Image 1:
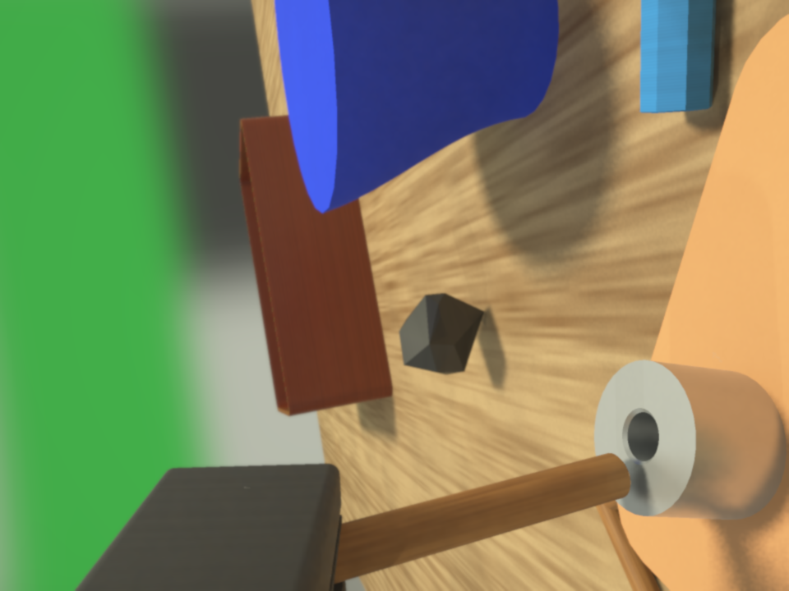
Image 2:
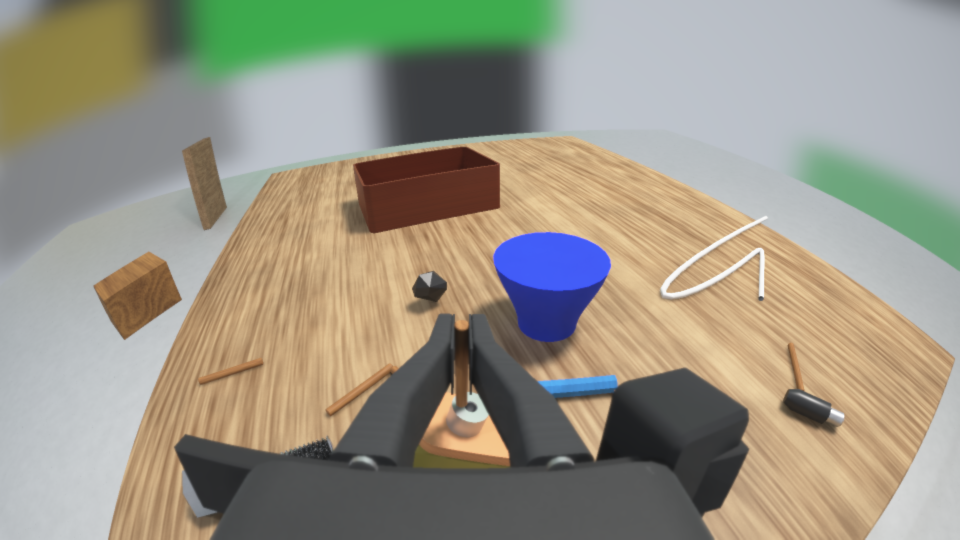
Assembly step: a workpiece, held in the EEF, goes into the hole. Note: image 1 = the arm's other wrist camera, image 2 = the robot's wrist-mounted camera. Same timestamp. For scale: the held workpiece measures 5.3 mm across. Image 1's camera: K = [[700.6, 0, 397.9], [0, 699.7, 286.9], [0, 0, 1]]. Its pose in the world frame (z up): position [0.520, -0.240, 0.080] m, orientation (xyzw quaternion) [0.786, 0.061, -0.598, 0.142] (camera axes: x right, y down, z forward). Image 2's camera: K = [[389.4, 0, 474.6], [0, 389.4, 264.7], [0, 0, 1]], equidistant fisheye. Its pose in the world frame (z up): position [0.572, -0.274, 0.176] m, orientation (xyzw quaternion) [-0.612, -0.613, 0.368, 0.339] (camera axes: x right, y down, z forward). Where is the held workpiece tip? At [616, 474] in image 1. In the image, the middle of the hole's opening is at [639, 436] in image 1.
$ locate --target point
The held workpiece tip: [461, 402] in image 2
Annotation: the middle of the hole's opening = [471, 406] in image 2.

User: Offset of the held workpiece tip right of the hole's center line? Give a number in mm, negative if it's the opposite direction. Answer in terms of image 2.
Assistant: -5
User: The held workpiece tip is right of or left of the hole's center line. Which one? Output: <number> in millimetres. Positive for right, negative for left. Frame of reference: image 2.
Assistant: -5
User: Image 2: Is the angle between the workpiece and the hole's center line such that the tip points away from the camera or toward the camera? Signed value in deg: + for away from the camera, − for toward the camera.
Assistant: 11
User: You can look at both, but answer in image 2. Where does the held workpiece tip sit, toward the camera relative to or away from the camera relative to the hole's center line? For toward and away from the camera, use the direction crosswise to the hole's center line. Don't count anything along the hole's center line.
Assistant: Toward
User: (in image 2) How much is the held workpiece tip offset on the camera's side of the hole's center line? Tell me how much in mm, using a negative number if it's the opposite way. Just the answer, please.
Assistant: 2
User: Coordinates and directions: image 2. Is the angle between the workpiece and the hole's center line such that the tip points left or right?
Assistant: Right
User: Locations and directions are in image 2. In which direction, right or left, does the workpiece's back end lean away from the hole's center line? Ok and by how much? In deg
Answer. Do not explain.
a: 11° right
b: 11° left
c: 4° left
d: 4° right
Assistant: b
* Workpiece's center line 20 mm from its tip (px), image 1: [467, 516]
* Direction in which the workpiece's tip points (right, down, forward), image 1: [0.92, -0.12, 0.38]
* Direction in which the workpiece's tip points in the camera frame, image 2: [-0.03, 0.79, 0.61]
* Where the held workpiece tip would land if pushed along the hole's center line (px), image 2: [460, 405]
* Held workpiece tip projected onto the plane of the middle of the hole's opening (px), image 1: [630, 475]
